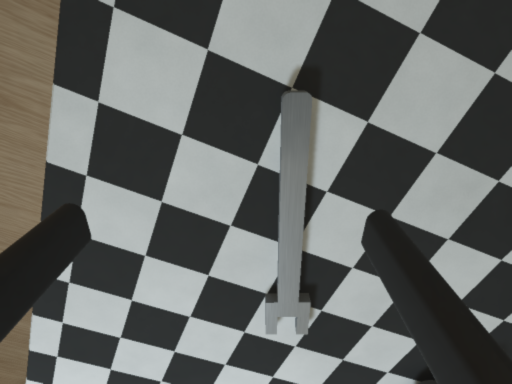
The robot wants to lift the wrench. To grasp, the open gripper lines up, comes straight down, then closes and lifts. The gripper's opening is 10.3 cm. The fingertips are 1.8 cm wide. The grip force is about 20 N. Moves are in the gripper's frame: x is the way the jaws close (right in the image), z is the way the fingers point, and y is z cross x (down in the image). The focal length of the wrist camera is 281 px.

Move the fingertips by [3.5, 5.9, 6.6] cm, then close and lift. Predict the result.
It's held firmly, and lifts cleanly.

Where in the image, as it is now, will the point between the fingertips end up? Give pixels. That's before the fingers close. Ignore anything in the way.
[288, 246]

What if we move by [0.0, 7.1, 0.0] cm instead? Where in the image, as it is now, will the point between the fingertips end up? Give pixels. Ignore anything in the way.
[230, 346]

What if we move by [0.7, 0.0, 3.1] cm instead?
[248, 189]

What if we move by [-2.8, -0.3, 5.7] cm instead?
[187, 163]

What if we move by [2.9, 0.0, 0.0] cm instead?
[301, 226]

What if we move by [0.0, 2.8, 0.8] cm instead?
[230, 268]

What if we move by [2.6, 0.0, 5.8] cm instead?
[282, 169]
